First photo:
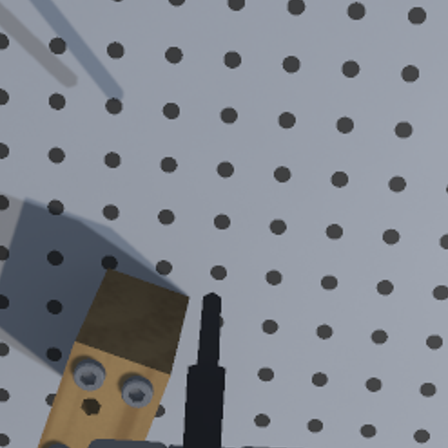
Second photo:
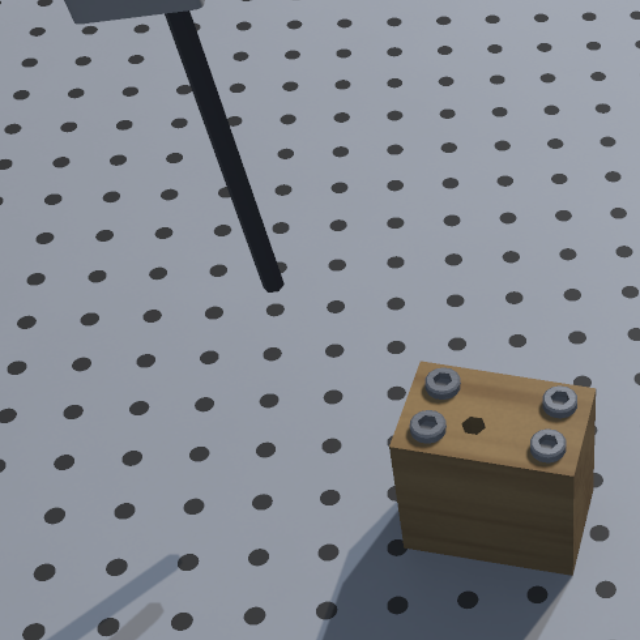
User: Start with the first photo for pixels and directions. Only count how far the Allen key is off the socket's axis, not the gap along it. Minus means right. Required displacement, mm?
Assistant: 16.0 mm
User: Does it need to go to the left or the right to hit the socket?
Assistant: left
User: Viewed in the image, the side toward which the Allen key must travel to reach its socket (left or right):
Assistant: Left
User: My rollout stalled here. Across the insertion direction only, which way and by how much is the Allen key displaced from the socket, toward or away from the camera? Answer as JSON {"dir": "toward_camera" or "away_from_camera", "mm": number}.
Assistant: {"dir": "toward_camera", "mm": 37.3}
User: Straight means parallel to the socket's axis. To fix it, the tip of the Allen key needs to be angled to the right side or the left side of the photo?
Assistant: It needs to be angled to the right side.
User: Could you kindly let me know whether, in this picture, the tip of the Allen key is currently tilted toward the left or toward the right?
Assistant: The tip is tilted toward the left.
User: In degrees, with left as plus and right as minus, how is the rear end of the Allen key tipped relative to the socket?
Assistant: -2°
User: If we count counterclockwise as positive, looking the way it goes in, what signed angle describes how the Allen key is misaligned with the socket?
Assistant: 16°
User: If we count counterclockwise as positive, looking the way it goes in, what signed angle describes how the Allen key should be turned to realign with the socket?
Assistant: -16°
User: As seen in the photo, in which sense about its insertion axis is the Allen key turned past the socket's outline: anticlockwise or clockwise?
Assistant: anticlockwise
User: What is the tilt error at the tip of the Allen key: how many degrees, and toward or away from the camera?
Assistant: 7° away from the camera
